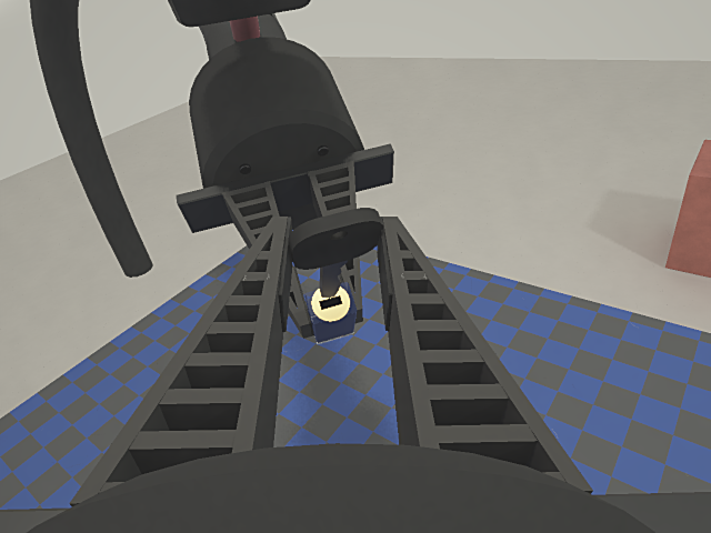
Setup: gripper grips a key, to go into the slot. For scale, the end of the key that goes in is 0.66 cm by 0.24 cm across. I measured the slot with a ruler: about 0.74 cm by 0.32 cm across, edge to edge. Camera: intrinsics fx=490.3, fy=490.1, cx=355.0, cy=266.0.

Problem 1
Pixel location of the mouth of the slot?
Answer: [330, 302]
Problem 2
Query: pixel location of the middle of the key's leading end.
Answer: [330, 293]
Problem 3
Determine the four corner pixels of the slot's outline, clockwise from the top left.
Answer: [318, 301], [340, 295], [342, 304], [321, 310]
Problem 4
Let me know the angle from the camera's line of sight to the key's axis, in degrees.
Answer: 17
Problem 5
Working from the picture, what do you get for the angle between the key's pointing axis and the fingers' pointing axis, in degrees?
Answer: 61
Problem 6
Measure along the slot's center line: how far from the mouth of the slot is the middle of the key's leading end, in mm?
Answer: 11.3 mm
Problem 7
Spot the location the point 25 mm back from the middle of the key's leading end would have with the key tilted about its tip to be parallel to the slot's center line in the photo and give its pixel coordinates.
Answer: [329, 266]
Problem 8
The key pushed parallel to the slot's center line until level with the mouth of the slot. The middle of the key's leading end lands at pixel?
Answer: [331, 303]
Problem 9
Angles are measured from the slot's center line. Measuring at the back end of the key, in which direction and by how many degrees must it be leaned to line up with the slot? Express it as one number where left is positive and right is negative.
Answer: +2°
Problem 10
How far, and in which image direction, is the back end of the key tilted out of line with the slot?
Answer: 2° to the right
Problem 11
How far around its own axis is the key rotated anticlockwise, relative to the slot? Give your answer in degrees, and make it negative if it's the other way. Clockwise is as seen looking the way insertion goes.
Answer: +1
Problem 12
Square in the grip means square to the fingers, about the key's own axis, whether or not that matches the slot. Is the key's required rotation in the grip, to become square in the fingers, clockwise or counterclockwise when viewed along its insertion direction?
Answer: Clockwise
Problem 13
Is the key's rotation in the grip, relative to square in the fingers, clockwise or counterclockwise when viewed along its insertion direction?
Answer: Counterclockwise
